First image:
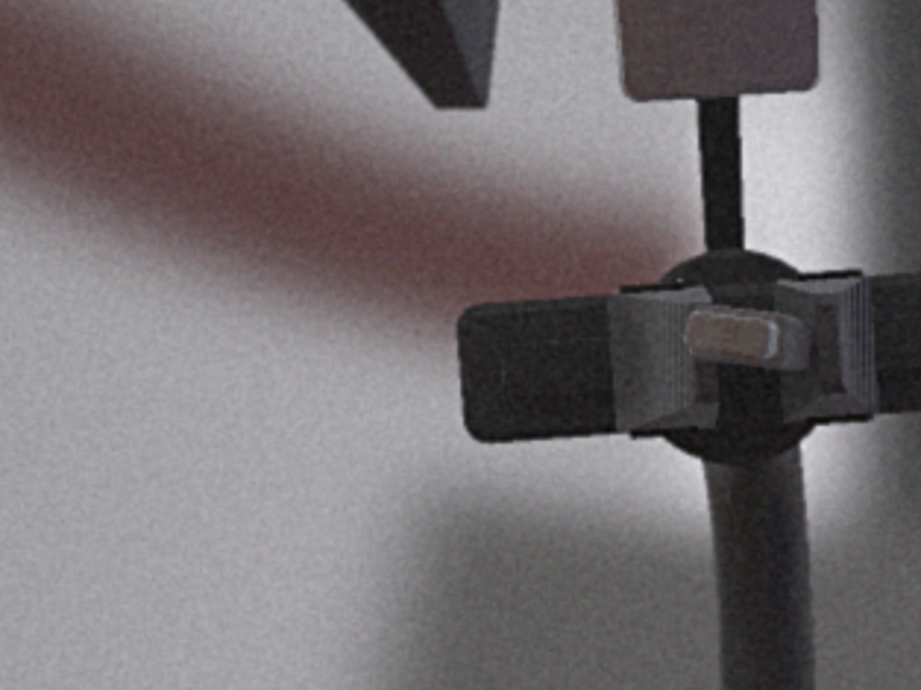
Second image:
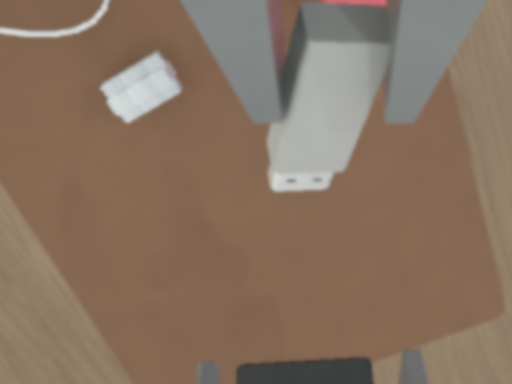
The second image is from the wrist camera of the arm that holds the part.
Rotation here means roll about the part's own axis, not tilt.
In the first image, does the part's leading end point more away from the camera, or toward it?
Toward
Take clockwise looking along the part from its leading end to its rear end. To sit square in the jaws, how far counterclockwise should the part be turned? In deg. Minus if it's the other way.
+12
